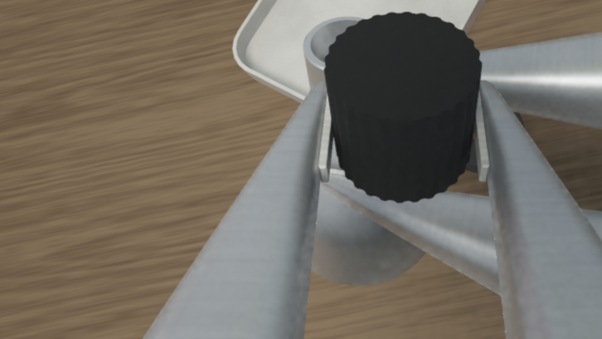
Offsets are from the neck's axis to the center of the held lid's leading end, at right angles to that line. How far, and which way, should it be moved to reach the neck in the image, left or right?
10 mm left
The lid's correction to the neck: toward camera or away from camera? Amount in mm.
Away from camera, 28 mm.
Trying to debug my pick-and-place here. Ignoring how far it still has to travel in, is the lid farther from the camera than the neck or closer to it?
Closer
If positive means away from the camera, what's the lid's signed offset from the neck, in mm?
-28 mm
